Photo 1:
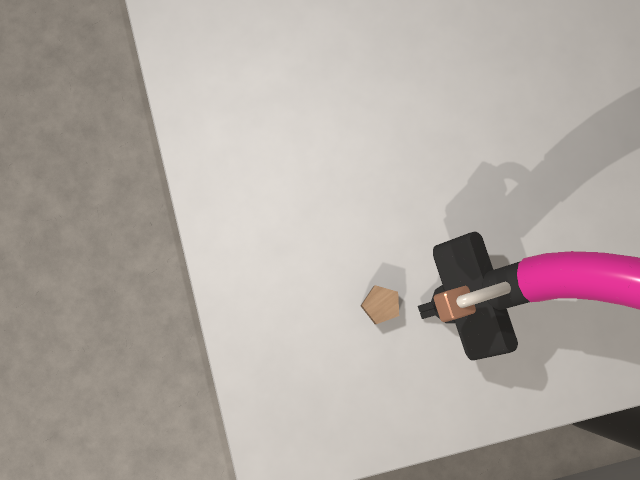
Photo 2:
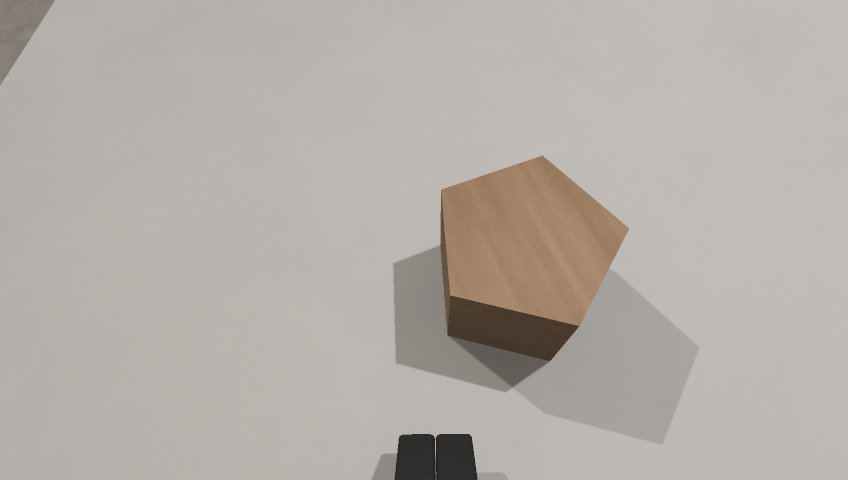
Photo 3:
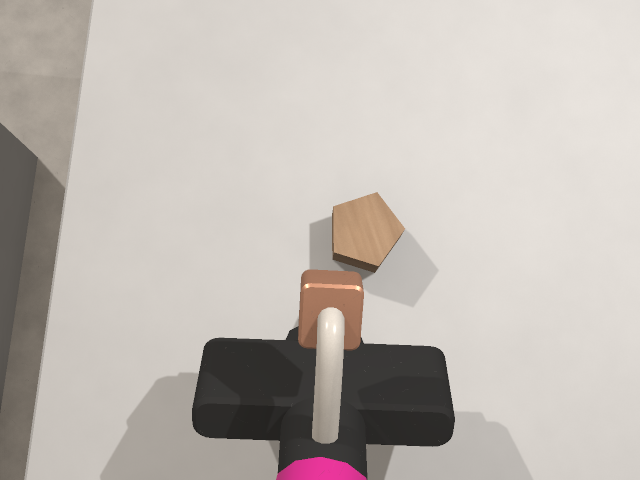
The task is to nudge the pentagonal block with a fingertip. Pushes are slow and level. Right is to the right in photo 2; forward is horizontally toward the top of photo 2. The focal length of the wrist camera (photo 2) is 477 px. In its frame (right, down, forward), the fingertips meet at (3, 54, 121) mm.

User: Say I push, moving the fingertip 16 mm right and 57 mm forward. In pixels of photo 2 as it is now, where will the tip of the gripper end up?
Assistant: (484, 251)

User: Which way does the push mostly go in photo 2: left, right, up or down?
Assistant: up

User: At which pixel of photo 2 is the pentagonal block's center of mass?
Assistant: (518, 261)

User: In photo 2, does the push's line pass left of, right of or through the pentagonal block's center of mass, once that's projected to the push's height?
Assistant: Left of it

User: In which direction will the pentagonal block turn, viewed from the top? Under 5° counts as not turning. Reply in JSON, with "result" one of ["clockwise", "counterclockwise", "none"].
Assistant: {"result": "clockwise"}

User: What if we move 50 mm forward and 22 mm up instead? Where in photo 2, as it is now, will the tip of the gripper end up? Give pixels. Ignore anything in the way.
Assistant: (433, 237)
